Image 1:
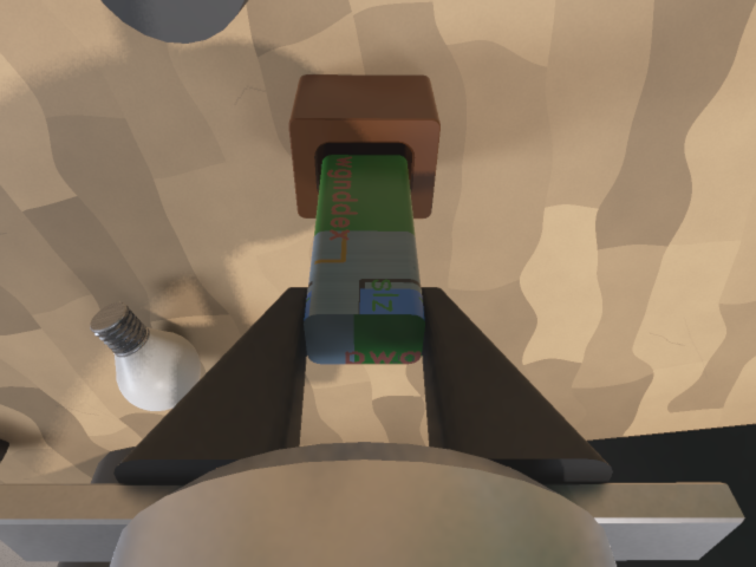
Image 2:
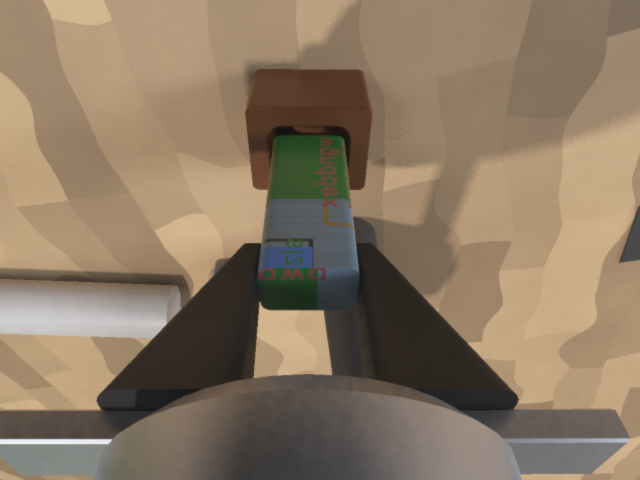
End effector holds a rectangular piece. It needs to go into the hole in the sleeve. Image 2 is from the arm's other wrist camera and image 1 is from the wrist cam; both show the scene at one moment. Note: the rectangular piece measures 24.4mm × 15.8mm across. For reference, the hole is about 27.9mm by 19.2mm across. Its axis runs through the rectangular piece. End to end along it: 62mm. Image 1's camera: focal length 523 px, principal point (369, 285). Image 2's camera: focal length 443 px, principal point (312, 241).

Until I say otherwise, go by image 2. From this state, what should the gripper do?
It's lined up and straight, so push it straight in.
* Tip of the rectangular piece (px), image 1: (364, 179)
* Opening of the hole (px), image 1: (364, 172)
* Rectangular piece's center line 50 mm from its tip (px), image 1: (364, 299)
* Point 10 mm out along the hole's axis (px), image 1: (364, 191)
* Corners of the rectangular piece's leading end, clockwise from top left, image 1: (321, 154), (407, 155), (404, 201), (324, 201)
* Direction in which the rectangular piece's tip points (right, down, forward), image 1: [-0.01, -0.69, 0.73]
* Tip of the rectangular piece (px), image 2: (308, 155)
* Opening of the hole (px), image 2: (308, 152)
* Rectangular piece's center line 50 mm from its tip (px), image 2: (308, 256)
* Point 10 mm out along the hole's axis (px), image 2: (308, 167)
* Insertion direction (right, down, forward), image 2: [-0.01, -0.68, 0.73]
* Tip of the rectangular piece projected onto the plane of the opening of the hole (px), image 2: (308, 151)
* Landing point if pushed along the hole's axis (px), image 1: (364, 173)

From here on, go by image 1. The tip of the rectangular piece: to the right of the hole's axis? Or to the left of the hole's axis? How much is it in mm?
0 mm
